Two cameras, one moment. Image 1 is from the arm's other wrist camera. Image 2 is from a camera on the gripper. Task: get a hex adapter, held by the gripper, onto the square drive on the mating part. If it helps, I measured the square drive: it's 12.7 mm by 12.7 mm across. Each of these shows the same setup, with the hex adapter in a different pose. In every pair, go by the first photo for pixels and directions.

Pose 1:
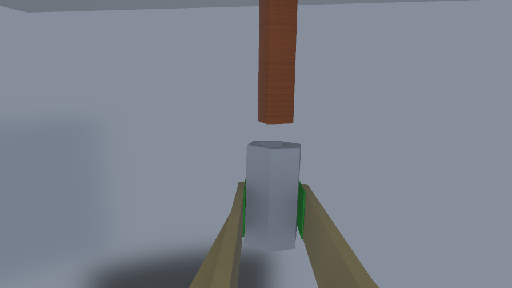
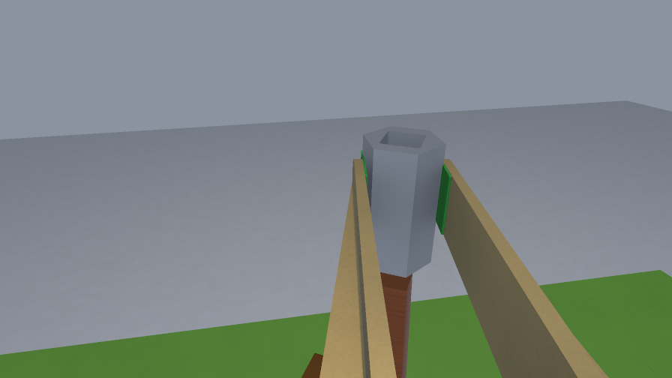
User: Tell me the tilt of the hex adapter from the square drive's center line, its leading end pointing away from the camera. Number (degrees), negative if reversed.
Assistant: 3.6
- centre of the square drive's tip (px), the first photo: (275, 122)
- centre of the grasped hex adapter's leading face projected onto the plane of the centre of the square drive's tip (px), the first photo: (275, 122)

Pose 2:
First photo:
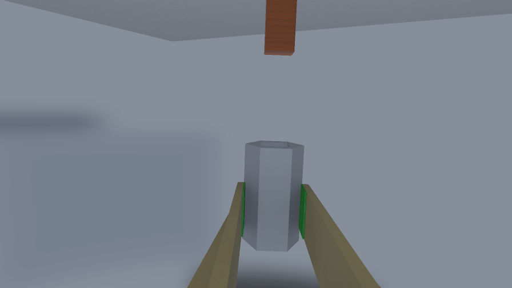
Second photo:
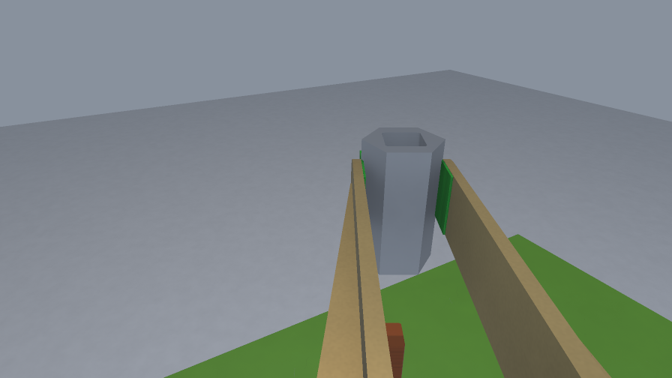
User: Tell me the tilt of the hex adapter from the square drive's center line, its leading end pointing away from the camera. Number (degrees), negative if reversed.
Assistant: 0.0
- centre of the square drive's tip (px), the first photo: (278, 53)
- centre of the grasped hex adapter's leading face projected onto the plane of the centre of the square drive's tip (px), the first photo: (278, 53)

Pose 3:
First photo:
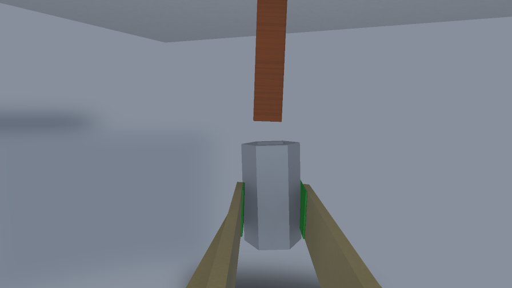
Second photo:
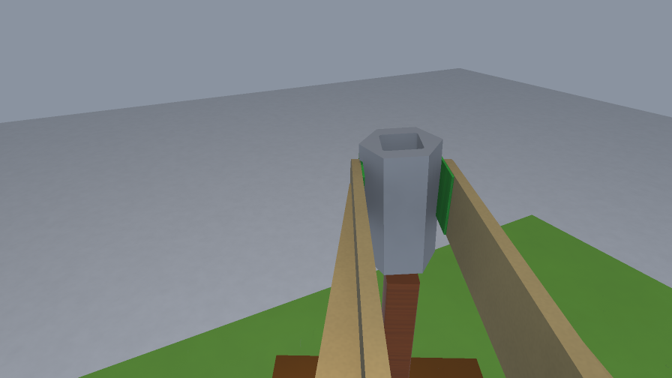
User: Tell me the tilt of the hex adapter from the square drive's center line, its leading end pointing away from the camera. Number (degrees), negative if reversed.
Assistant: 2.8
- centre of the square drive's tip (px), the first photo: (266, 120)
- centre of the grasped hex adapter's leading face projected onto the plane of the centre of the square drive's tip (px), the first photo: (271, 120)

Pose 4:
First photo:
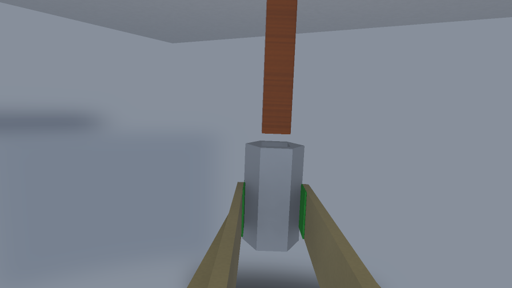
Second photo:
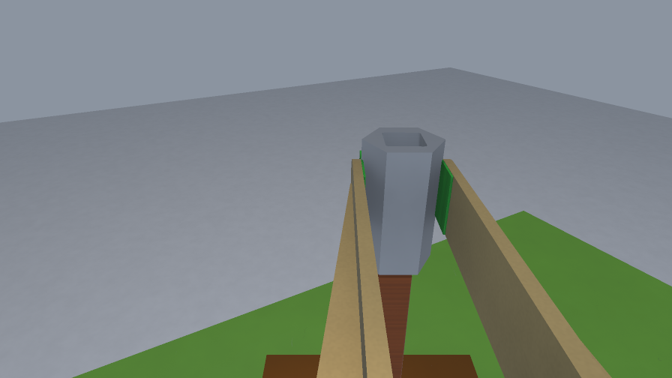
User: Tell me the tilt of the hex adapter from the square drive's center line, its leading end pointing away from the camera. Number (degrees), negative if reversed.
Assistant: 0.0
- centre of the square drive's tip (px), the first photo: (275, 132)
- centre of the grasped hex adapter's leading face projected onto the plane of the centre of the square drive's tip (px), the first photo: (275, 132)

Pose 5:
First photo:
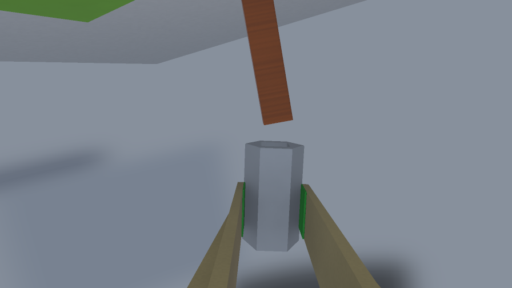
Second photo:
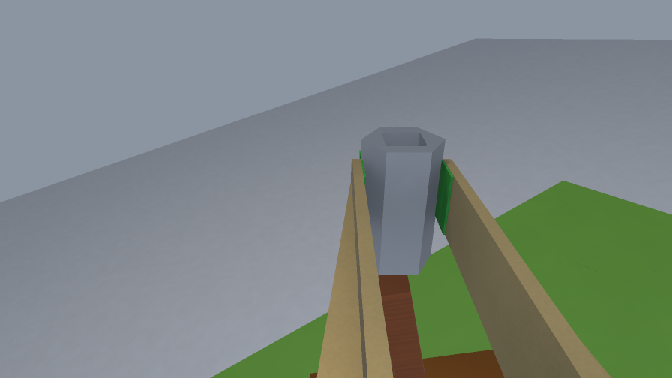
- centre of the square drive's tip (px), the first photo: (277, 121)
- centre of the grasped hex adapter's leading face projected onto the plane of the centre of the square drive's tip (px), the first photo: (270, 122)
